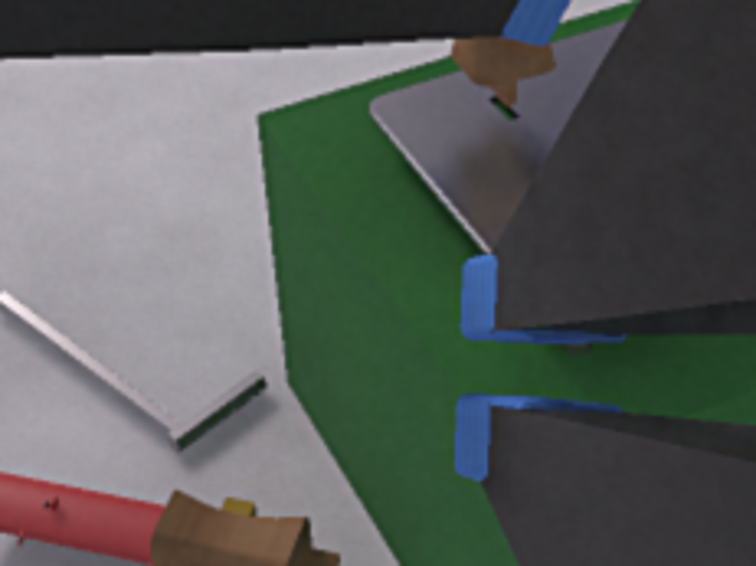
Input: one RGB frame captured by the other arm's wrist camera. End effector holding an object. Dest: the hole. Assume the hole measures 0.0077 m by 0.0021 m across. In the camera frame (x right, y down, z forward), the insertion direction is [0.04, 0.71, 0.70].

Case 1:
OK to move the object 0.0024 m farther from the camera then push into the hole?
Not yet. Tilt the object's top 3 degrees closer to the camera, pivoting on its tip. Roll it 5 degrees counterclockwise, as seen from its top. Then make that move, and guide it straight in.
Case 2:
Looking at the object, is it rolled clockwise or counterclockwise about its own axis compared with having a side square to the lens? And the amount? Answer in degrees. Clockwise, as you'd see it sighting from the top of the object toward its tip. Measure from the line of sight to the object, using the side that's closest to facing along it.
Hard to tell from this view: probably between 15 degrees counterclockwise and 47 degrees counterclockwise. I'd look again from closer, or from another side.
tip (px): [502, 95]
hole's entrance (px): [503, 107]
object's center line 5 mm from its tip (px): [502, 69]
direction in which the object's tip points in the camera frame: [0.06, 0.75, 0.66]
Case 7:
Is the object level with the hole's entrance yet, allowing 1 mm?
no
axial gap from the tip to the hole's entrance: 0.0041 m
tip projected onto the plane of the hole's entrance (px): [501, 115]
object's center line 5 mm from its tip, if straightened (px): [503, 70]
